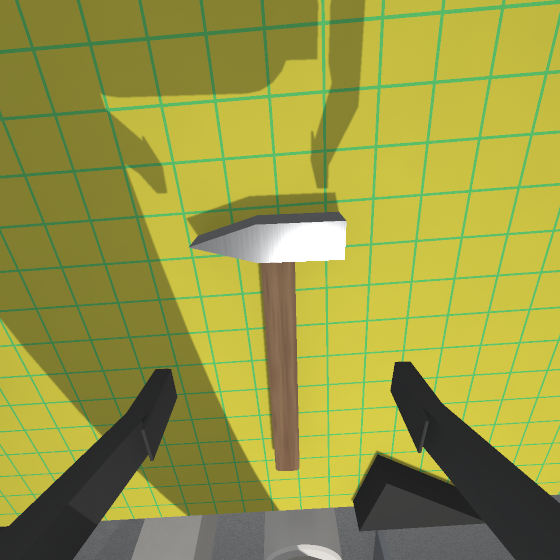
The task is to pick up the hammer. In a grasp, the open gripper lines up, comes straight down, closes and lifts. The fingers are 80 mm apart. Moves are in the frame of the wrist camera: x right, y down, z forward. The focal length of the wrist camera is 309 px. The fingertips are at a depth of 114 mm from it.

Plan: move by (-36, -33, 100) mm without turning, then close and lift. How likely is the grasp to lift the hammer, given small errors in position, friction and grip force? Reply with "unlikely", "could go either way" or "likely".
unlikely

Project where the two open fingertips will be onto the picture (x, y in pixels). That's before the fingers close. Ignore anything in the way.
(172, 286) and (288, 283)

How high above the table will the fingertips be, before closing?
7 mm

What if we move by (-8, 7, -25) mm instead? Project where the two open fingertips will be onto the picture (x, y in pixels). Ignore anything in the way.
(117, 437) and (397, 429)
